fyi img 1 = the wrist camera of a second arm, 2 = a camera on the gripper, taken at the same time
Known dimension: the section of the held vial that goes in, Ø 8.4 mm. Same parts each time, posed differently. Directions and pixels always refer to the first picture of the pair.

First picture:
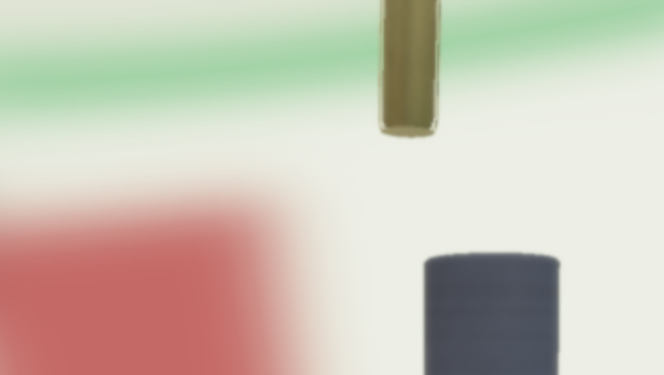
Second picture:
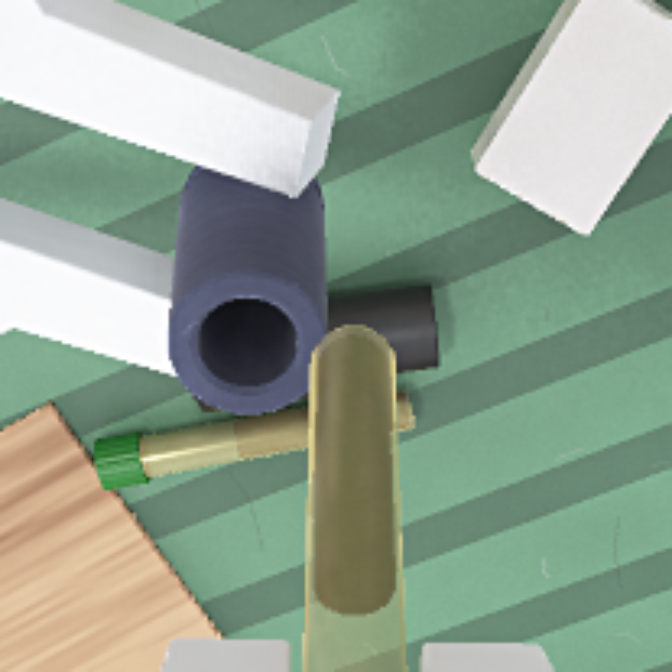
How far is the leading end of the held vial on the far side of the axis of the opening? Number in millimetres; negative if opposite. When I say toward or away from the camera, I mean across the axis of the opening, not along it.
+9
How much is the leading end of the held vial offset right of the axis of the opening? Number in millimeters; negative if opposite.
-11
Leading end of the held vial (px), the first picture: [407, 132]
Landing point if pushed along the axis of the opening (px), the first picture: [408, 266]

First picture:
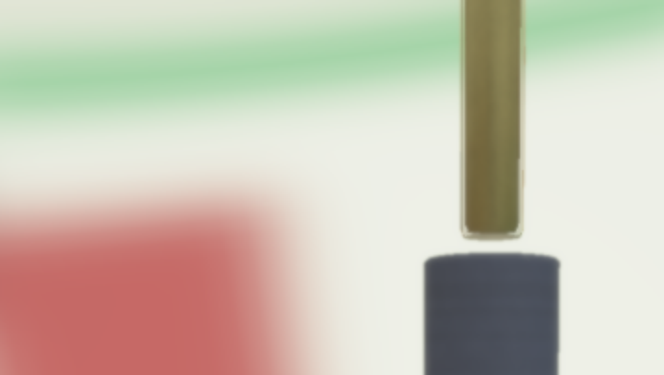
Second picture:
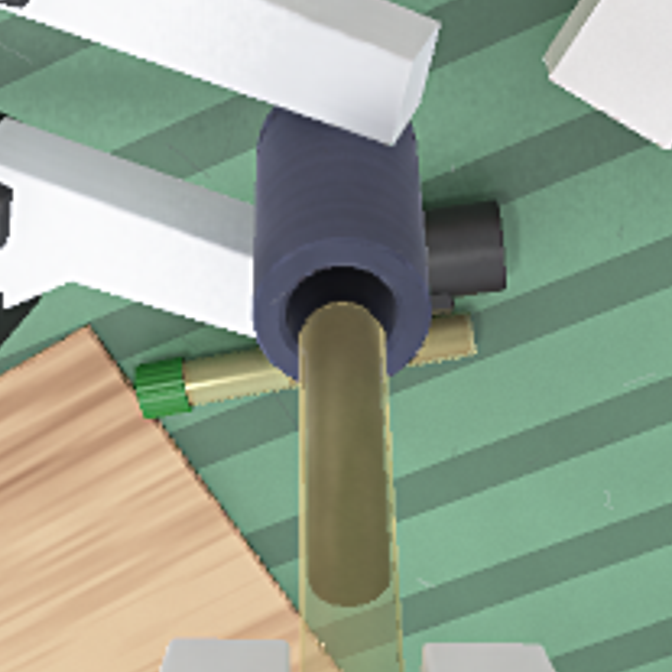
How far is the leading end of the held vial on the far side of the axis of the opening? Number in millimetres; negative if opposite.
0
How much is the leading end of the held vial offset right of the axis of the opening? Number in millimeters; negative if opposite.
0
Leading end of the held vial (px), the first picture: [491, 237]
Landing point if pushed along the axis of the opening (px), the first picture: [491, 259]

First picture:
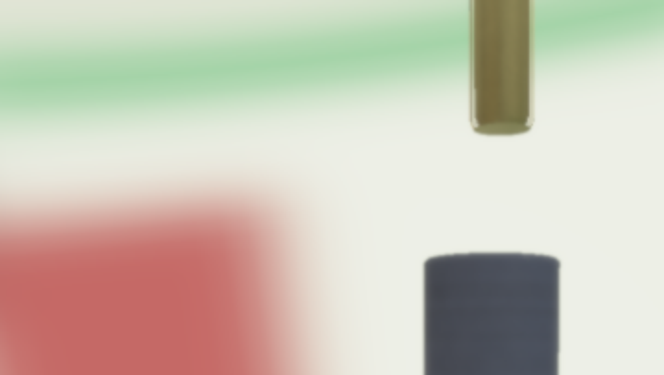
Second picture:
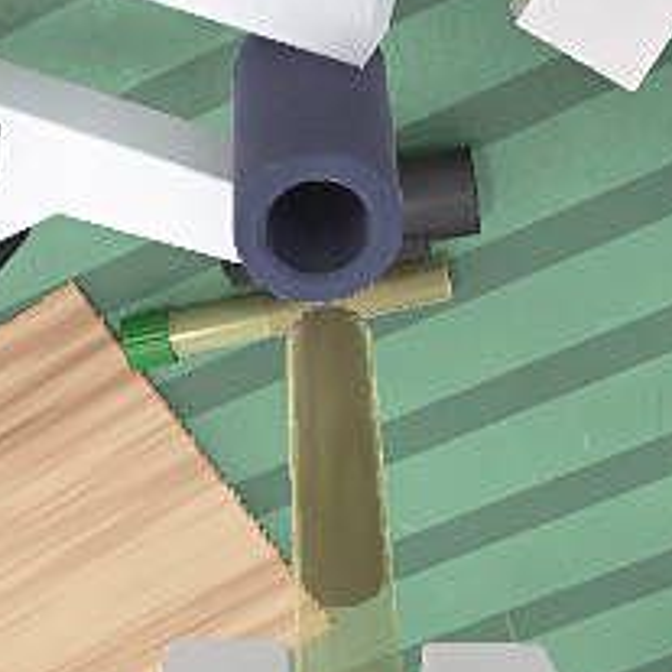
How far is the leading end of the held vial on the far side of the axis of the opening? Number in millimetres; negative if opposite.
+1
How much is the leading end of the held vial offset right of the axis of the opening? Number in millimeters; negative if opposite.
+1
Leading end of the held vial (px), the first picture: [501, 129]
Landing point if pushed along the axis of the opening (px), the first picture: [501, 260]

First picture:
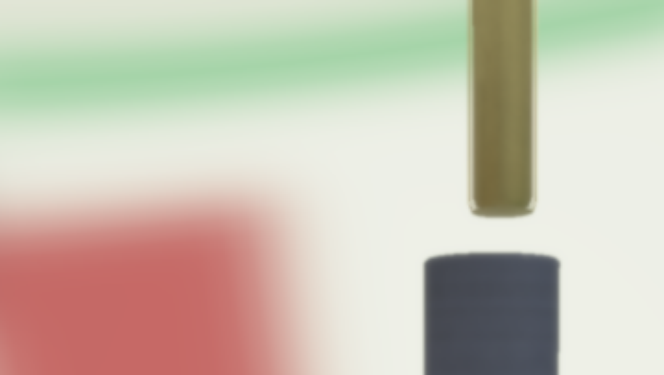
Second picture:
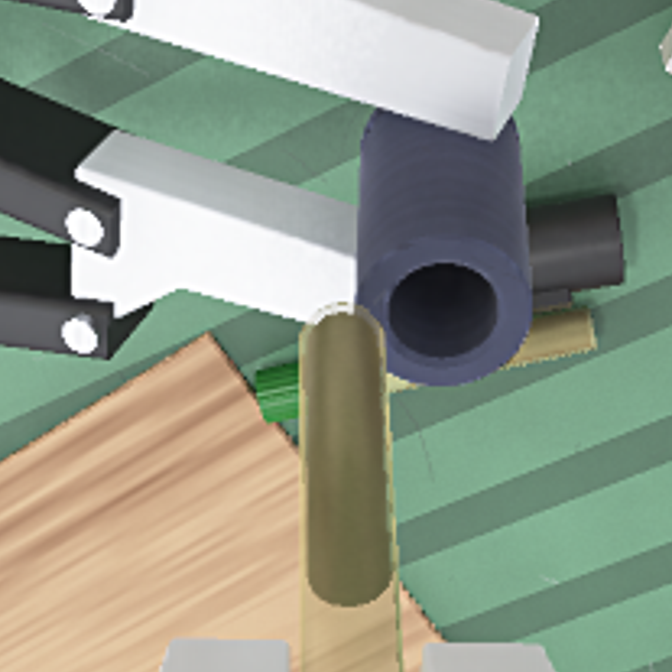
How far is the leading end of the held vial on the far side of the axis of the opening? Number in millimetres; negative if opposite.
-10
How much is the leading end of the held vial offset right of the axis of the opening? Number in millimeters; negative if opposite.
+1
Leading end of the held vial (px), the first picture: [502, 212]
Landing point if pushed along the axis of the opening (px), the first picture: [502, 250]

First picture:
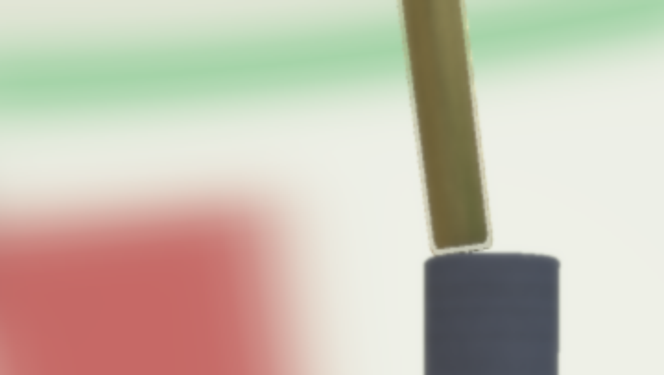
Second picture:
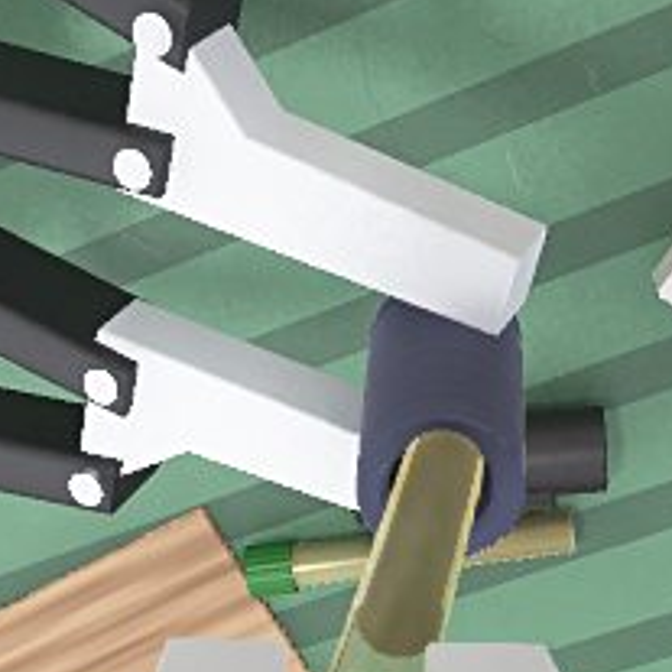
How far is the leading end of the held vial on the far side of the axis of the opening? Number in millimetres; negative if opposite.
-1
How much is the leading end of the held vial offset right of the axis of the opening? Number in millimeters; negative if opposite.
-4
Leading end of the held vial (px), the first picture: [462, 252]
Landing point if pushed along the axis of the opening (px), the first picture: [462, 258]

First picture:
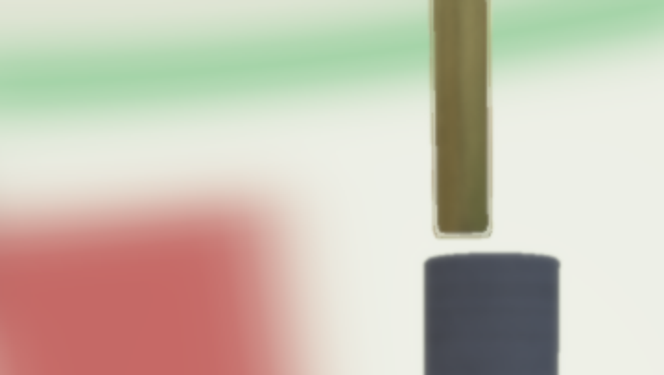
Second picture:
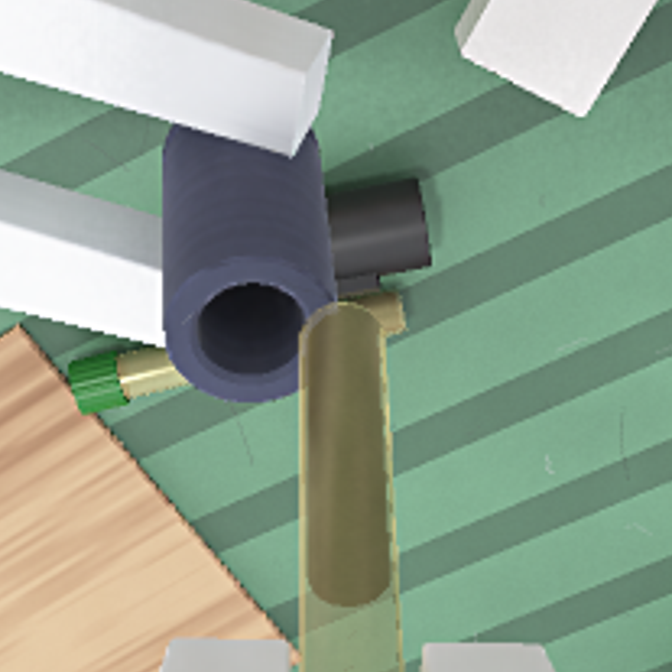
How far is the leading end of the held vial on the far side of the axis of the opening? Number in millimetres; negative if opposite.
+8
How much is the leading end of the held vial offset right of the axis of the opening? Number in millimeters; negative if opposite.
-4
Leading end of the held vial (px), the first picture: [462, 237]
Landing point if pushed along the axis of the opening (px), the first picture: [462, 265]
